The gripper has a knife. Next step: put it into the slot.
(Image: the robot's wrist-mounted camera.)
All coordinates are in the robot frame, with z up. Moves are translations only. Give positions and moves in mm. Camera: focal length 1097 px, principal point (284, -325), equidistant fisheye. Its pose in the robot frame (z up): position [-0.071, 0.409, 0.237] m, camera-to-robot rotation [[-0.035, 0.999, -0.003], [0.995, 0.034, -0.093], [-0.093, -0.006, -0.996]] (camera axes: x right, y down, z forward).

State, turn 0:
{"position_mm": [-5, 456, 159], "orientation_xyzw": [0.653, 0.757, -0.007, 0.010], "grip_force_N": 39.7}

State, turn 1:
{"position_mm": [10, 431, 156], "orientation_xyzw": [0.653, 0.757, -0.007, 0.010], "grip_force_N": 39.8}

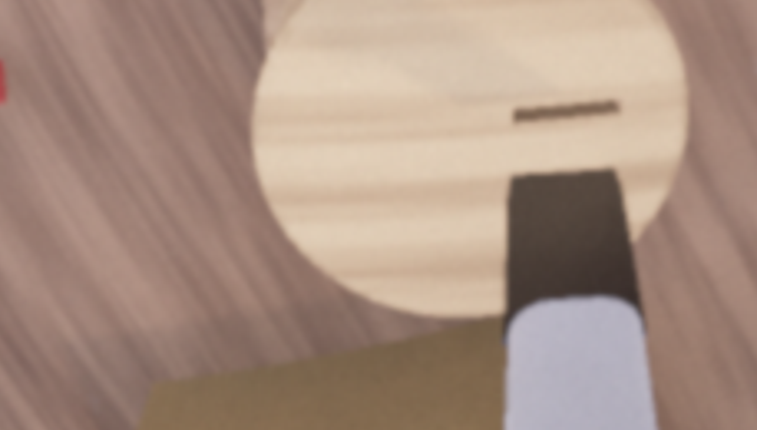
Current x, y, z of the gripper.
[10, 431, 156]

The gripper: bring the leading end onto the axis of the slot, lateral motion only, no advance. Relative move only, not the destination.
[-4, 3, 0]

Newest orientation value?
[0.653, 0.757, -0.007, 0.010]

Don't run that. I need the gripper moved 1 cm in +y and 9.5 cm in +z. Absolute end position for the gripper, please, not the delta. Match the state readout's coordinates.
[10, 441, 251]
